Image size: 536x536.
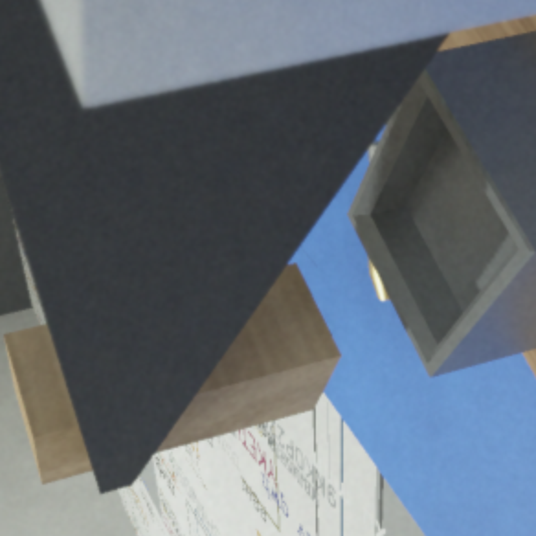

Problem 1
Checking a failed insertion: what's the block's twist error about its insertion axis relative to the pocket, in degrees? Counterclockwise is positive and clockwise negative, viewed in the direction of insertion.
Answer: 2°
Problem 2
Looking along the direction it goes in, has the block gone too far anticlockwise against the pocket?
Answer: Yes
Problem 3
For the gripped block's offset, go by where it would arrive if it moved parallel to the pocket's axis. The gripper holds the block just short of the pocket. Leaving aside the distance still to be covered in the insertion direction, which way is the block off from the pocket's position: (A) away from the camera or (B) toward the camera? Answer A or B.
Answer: A
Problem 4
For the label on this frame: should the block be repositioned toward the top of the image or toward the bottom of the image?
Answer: Top
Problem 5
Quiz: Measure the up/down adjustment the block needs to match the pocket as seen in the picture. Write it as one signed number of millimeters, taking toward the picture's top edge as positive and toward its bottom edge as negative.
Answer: +13 mm
